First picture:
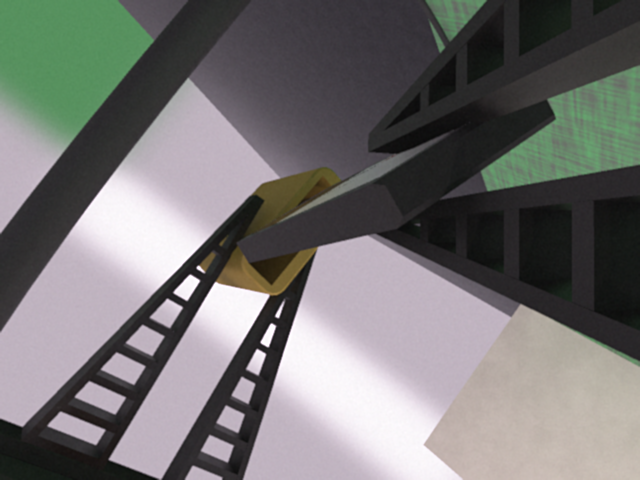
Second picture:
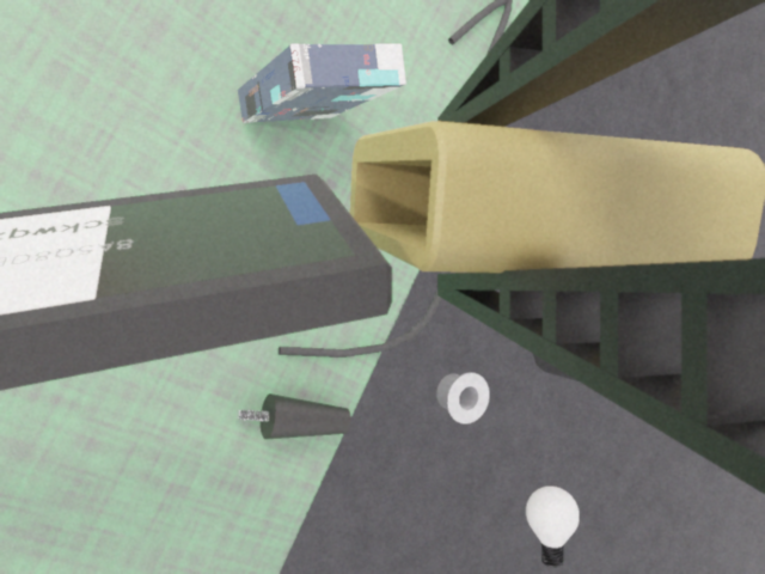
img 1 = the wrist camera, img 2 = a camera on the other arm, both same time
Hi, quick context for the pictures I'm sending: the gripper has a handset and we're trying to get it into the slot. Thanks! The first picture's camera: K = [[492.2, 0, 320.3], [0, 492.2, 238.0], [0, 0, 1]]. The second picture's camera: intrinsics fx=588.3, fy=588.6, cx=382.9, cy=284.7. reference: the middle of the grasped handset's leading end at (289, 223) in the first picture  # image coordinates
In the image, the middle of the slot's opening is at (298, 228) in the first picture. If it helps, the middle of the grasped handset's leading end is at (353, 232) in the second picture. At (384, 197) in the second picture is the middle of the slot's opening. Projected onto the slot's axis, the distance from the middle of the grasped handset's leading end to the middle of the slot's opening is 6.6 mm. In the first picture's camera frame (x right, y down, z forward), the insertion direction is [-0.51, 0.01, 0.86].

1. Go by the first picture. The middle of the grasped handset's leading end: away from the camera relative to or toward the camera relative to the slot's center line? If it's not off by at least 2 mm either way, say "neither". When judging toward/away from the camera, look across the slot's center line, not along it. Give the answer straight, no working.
Toward

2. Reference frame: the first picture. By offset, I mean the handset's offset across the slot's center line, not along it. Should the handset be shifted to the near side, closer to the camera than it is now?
No

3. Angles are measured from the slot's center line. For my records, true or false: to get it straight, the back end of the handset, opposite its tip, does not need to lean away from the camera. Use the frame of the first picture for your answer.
False

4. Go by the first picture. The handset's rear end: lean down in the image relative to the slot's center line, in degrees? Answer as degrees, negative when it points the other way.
-6

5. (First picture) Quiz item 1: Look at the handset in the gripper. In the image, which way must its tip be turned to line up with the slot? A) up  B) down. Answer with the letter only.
A

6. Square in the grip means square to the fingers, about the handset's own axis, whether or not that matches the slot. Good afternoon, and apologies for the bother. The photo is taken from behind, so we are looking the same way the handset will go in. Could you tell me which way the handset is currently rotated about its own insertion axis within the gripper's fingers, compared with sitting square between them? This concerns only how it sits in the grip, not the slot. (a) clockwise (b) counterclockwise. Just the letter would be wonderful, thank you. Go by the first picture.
b

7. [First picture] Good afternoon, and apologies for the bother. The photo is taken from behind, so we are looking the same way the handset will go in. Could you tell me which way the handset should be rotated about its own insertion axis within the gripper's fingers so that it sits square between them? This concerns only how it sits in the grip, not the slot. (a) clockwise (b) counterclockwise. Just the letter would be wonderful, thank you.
a

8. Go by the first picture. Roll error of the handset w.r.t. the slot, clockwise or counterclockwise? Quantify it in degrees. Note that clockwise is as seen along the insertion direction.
17 degrees clockwise

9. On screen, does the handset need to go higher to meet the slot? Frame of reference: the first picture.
No
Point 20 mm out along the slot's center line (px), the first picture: (322, 227)
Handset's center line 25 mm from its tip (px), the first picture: (311, 214)
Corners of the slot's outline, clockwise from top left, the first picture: (322, 175), (342, 198), (271, 285), (247, 262)
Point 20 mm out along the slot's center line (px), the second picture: (280, 192)
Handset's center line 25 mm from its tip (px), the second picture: (216, 253)
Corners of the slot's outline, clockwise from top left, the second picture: (356, 161), (432, 159), (425, 251), (353, 222)
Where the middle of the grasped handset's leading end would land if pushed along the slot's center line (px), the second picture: (387, 233)
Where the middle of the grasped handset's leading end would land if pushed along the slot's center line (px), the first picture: (282, 224)

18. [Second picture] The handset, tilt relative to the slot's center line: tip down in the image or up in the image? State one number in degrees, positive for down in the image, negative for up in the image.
-10
